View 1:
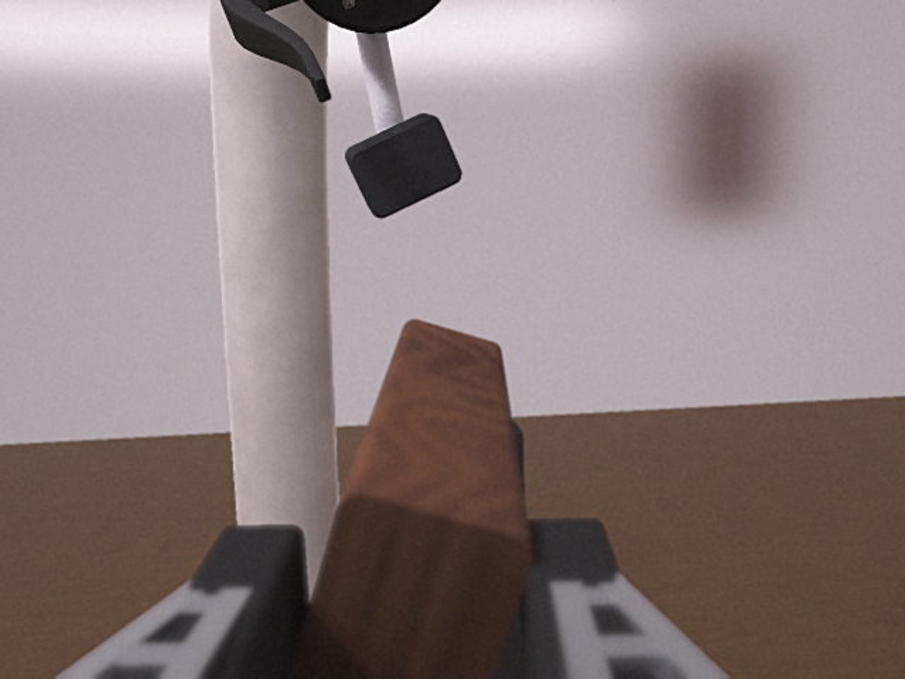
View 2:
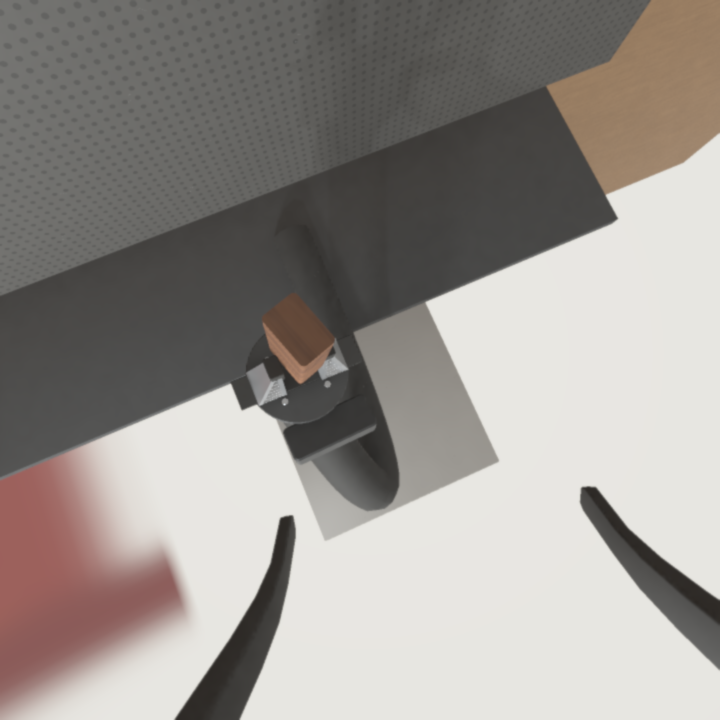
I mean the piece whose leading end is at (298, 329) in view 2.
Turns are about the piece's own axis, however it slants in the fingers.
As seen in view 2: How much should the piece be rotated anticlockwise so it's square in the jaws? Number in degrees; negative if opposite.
-18

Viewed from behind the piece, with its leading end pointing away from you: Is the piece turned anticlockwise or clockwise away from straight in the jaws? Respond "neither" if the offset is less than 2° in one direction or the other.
clockwise
